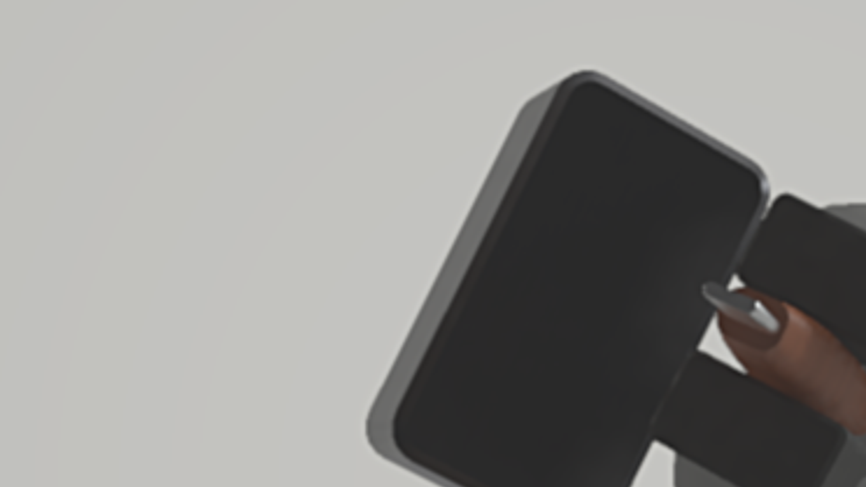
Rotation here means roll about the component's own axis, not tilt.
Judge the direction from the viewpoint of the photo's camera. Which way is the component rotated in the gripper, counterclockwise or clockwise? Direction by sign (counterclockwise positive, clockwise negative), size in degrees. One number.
4
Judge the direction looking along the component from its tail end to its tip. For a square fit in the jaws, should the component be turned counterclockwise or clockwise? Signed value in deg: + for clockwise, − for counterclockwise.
-4
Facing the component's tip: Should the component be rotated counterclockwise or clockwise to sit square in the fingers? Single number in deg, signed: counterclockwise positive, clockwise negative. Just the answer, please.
-4
